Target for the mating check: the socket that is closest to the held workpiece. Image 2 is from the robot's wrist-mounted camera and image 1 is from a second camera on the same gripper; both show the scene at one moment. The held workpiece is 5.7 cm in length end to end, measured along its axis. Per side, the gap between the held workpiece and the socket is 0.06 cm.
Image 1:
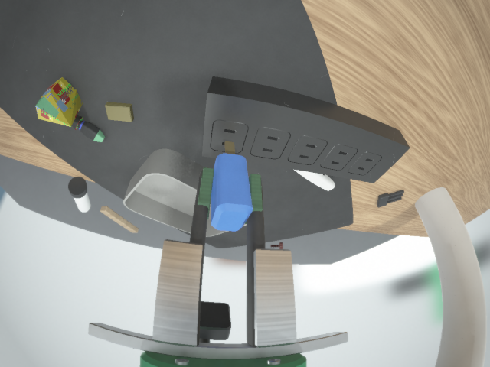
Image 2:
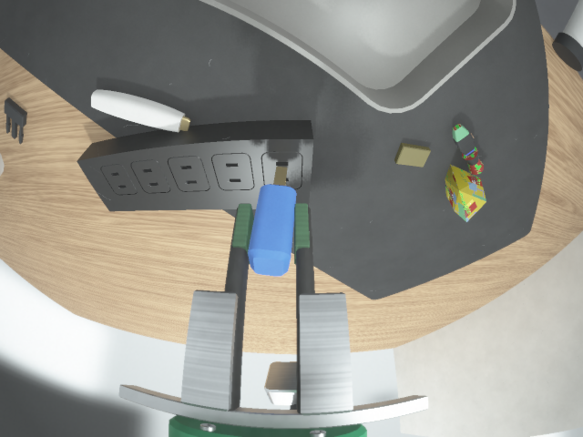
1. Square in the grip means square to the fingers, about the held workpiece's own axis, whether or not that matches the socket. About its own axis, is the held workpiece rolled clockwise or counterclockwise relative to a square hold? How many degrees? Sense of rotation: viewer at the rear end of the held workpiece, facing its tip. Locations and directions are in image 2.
Clockwise, 5°

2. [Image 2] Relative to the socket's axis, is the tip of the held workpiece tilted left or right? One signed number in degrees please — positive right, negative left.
4

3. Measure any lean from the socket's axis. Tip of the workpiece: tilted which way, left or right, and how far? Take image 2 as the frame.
4° to the right

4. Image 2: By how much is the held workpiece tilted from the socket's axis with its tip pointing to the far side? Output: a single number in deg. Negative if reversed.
-6

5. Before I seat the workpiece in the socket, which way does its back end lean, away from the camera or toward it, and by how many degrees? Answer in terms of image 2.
Away from the camera, by 6 degrees.

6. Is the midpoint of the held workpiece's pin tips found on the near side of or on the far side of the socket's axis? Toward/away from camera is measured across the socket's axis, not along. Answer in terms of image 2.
Near side

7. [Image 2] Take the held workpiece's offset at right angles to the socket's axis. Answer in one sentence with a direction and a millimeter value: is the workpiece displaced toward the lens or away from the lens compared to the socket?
It is displaced 3.9 mm toward the lens.
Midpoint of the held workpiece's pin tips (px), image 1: (227, 149)
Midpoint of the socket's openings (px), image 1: (228, 137)
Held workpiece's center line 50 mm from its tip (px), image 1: (230, 210)
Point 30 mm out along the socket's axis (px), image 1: (225, 171)
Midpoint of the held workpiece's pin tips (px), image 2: (281, 174)
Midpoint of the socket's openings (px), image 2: (282, 171)
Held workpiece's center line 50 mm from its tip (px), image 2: (270, 253)
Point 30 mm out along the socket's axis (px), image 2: (281, 208)
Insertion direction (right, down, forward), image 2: [0.00, -0.77, 0.63]
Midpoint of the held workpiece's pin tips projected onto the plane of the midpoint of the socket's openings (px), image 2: (281, 167)
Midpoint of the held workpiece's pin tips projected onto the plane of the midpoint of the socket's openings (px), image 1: (228, 141)

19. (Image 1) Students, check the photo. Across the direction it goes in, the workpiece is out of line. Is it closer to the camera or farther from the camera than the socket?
Farther

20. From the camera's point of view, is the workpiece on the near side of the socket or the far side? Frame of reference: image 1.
The far side.
